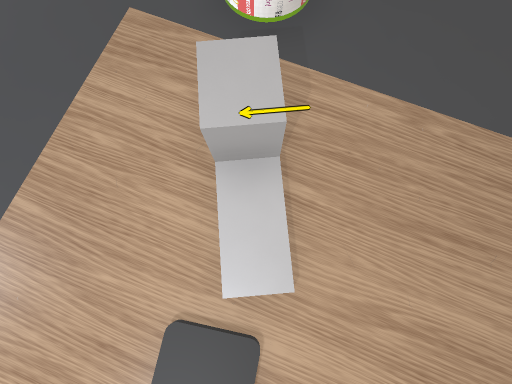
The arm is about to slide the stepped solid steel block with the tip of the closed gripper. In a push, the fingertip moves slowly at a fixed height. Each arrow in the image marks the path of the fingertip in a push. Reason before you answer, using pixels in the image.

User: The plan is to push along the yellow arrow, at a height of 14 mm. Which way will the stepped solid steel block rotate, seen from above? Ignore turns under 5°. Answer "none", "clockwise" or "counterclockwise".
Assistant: Center of mass: (245, 141)
Path: (308, 107) to (241, 113)
Looking along the push, its line passes 29 mm right of the center of mass.
Pushing on the right turns it counterclockwise.
Answer: counterclockwise
